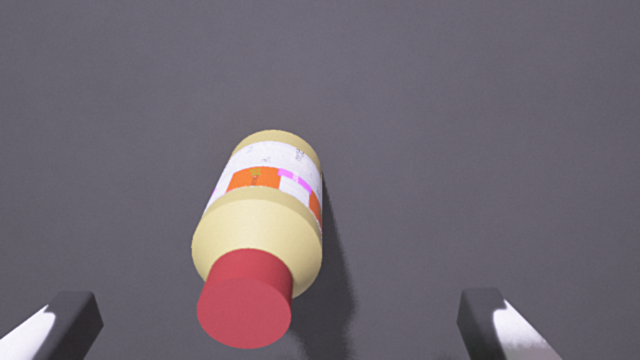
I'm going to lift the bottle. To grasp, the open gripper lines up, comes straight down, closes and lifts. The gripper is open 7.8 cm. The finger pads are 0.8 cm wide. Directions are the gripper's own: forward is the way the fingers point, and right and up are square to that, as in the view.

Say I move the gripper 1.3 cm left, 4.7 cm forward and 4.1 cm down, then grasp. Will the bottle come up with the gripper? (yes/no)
no

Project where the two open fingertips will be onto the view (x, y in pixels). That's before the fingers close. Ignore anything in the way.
[151, 301] and [369, 300]

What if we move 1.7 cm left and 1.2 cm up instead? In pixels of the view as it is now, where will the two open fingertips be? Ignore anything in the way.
[1, 263] and [380, 260]

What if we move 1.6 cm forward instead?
[129, 263] and [440, 261]

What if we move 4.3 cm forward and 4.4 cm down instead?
[186, 317] and [406, 315]
